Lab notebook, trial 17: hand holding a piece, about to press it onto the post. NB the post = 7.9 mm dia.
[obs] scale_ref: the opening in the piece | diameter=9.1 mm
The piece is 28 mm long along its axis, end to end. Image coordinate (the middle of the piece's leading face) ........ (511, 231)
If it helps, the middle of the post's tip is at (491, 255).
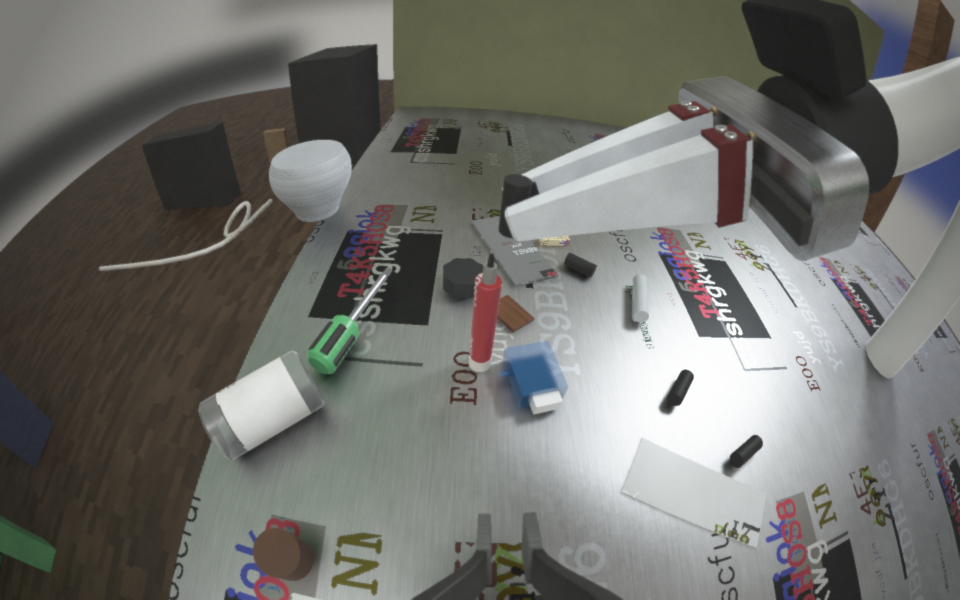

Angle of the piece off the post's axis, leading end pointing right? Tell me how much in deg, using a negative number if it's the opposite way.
0

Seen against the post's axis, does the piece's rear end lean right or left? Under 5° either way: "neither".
neither

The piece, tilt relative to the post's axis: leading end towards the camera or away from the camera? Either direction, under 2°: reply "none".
none
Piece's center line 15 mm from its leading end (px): (514, 205)
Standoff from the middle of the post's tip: 15 mm
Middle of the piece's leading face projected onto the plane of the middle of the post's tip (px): (507, 256)
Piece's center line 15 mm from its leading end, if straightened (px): (514, 205)
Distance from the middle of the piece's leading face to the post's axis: 8 mm
